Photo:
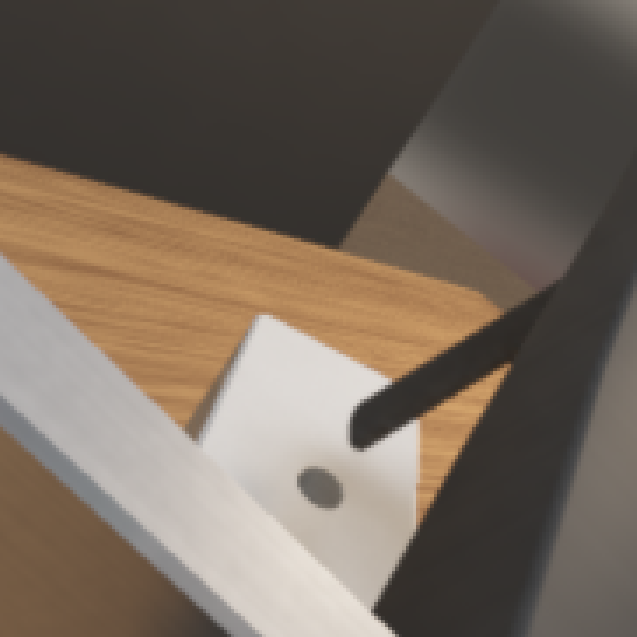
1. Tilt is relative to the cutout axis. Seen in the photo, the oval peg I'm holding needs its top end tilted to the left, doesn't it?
Yes
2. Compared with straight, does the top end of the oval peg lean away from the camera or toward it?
toward
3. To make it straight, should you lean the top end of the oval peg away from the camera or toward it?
away
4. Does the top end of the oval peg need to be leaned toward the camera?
No
